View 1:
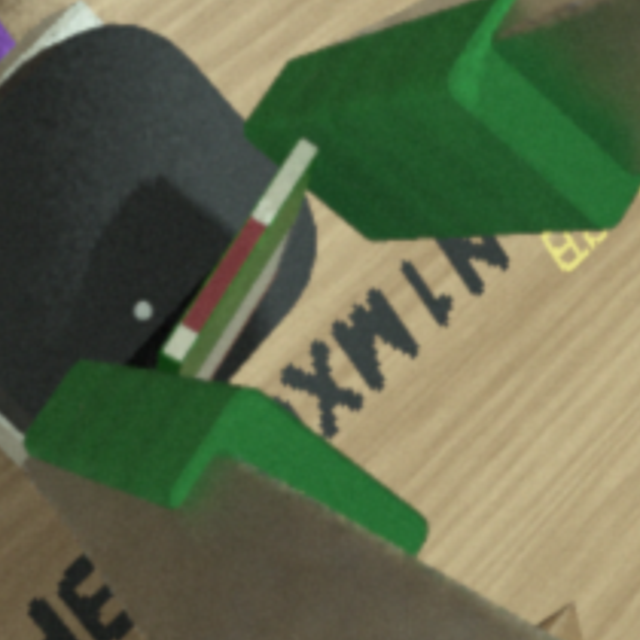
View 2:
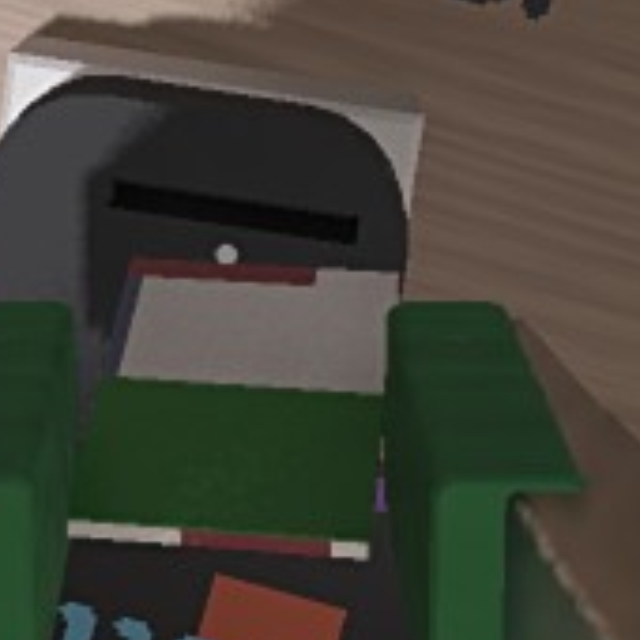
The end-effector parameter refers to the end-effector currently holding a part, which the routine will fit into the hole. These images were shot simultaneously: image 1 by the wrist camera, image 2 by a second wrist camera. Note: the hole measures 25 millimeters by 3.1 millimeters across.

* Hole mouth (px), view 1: [166, 336]
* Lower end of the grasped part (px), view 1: [210, 360]
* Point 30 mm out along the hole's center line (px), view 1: [282, 342]
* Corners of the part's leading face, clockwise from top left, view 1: [259, 265], [276, 275], [159, 461], [141, 450]
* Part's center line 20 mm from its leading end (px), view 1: [229, 293]
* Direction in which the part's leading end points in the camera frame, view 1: [-0.13, 0.38, 0.92]
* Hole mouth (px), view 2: [233, 211]
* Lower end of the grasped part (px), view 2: [264, 273]
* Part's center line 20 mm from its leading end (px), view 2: [235, 430]
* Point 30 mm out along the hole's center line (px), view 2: [219, 284]
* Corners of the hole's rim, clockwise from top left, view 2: [111, 177], [360, 216], [355, 245], [107, 207]
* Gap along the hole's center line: 0.0199 m
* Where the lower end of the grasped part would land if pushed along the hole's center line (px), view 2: [269, 225]
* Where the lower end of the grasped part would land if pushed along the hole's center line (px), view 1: [140, 355]

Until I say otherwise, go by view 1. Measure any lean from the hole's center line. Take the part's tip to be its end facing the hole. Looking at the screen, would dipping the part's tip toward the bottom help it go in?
No

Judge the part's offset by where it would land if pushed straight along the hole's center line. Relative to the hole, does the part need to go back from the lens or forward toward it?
Back from the lens, 3.1 mm.

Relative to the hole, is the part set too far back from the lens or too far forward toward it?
Too far forward toward the lens, 3.1 mm.

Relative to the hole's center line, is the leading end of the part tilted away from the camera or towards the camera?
Away

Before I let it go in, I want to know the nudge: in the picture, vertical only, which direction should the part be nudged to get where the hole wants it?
Up

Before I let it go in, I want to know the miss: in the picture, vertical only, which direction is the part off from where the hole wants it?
Down

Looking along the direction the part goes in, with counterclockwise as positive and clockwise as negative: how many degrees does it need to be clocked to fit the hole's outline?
-8°

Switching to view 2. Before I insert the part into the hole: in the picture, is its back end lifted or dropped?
Dropped

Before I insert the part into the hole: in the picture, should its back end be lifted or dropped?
Lifted

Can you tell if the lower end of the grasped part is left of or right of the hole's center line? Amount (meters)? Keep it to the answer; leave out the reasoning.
0.0036 m right
